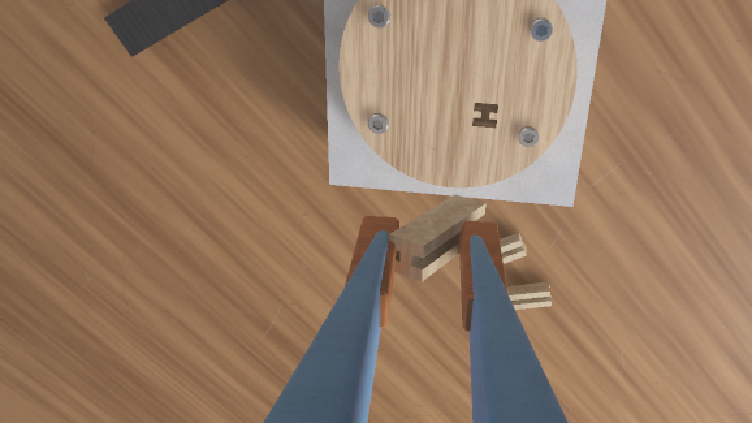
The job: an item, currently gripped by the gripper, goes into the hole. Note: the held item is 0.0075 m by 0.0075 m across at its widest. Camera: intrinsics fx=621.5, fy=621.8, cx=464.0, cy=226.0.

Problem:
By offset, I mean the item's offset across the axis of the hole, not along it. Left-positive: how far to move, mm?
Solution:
-0.7 mm
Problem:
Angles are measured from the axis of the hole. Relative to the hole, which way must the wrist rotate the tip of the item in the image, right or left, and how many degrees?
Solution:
Left, 25.6 degrees
